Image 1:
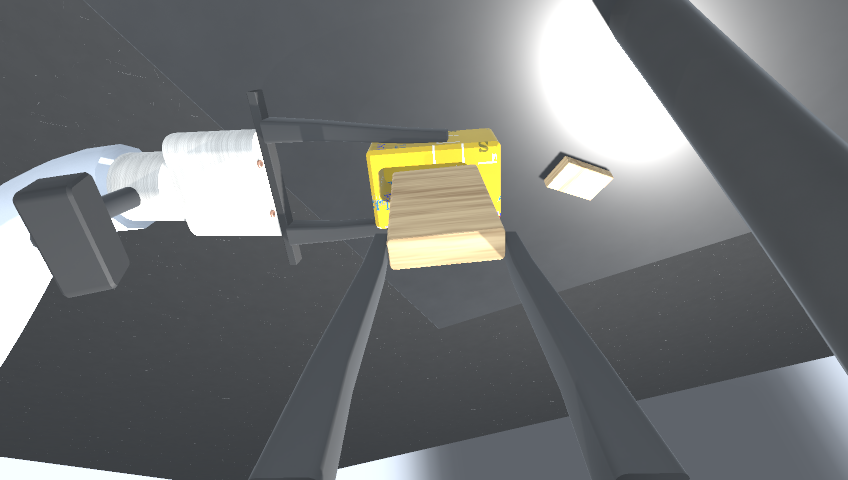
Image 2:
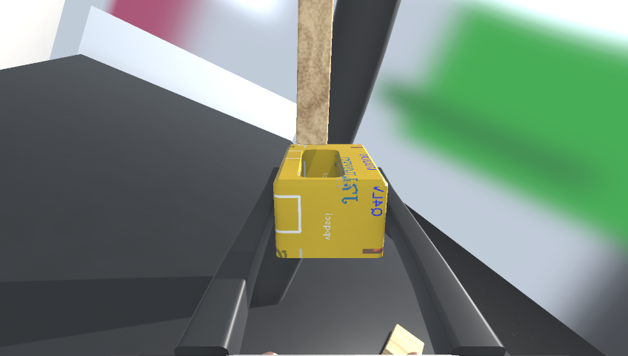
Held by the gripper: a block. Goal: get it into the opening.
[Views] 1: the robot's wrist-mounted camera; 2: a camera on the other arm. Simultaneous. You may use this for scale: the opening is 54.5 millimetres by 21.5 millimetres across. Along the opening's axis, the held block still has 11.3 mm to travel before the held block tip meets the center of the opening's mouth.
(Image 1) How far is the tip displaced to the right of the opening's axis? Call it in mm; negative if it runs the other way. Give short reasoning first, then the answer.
Tip at (435, 180), opening at (424, 182)
Gap along the axis ≈ 11.3 mm
Pushed straight in, it lands at (435, 174)
Its miss has a component of 11.3 px to the right
Scale that way ≈ 1.7 px/mm
Offset = 11.3 / 1.7 = 6.6 mm
=> 6.6
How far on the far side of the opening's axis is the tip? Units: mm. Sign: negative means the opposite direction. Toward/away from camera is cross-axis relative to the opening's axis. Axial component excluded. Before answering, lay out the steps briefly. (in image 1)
Image 1: tip at (435, 180), opening at (424, 182)
Image 2: tip at (311, 137), opening at (320, 161)
Let g be the gap along the axis, d the offset away from image 1's camera, and s the offset to the right in image 1
s ≈ 6.7 mm
In image 1 it looks -1.5 mm out along the axis: 0.32 g + 0.95 d - 0.04 s = -1.5
In image 2 it looks 12.7 mm out along the axis: 0.97 g - 0.01 d + 0.26 s = 12.7
Solving: g = 11.2 mm, d = -5.1 mm
=> -5.1
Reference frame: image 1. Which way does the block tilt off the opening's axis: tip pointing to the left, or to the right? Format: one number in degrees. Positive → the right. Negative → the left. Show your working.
Tip at (435, 180)
50 mm back along its center line: (441, 217)
If it were straight, that would be at (437, 214)
The difference has a component of 4.4 px to the right
At about 2.17 px/mm, that's 4.4 / 2.17 = 2.0 mm
Its back end leans asin(2.0 / 50) = 2° that way, so its tip points to the left
=> -2
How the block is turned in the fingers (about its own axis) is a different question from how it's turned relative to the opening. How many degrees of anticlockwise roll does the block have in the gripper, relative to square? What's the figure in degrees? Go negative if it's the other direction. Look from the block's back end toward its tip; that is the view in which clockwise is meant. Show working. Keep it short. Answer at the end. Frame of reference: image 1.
Across its tip, its midline runs from (393, 184) to (477, 176)
Square in the fingers, that would run from (393, 181) to (477, 179)
So it's rolled about 4° anticlockwise
=> 4
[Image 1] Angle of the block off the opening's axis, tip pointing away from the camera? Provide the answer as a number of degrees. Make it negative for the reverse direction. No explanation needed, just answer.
-2
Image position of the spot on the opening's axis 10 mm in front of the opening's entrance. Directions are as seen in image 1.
(423, 188)
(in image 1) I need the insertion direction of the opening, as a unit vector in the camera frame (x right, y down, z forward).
[0.00, -0.45, 0.89]
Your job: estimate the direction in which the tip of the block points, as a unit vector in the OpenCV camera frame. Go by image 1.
[-0.04, -0.48, 0.88]
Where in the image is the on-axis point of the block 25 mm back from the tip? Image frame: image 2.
(313, 87)
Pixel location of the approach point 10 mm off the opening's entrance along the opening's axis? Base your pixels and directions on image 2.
(320, 142)
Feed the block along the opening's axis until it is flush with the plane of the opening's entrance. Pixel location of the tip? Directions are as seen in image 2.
(311, 158)
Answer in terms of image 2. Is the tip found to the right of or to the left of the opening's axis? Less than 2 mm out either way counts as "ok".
Left
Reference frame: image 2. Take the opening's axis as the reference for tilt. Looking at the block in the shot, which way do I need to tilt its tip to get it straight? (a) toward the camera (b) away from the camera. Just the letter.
b
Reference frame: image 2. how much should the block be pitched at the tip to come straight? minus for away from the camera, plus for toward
-2°
